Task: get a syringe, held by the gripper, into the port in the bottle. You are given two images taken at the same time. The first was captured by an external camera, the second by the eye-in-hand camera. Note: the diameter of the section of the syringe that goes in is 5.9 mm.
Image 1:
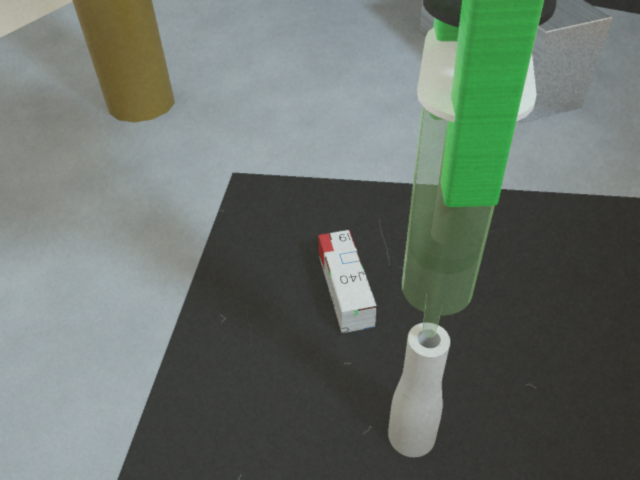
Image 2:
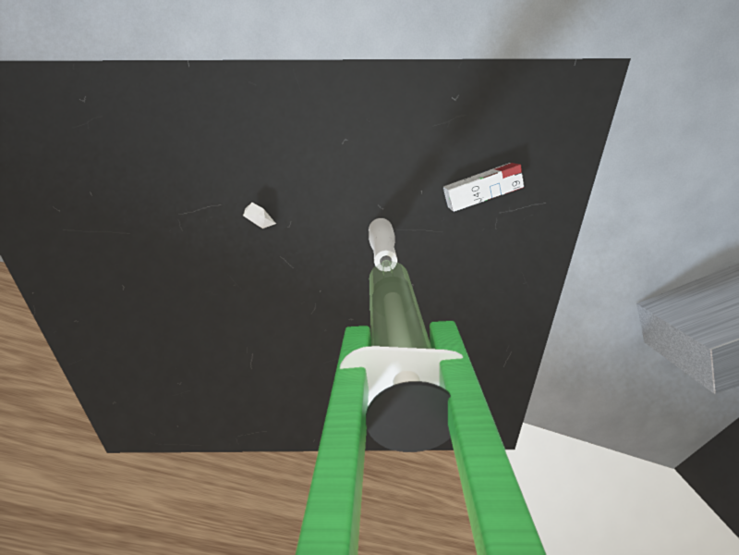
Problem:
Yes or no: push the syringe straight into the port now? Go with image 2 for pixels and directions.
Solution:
Yes. It's lined up and straight, so push it straight in.
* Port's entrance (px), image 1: [429, 338]
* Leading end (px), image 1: [429, 331]
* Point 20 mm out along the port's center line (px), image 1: [435, 302]
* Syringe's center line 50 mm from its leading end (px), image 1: [447, 226]
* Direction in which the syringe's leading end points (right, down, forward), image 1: [0.03, 0.71, 0.71]
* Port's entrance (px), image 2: [385, 261]
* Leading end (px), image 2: [386, 263]
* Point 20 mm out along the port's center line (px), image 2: [388, 274]
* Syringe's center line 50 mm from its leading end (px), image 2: [393, 303]
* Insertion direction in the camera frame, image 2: [-0.01, -0.41, 0.91]
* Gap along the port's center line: 4 mm
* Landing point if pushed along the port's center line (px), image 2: [385, 260]
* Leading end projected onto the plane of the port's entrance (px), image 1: [427, 338]

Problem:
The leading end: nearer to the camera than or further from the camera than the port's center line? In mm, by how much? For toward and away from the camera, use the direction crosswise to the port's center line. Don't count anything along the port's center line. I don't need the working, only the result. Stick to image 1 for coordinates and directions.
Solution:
0 mm
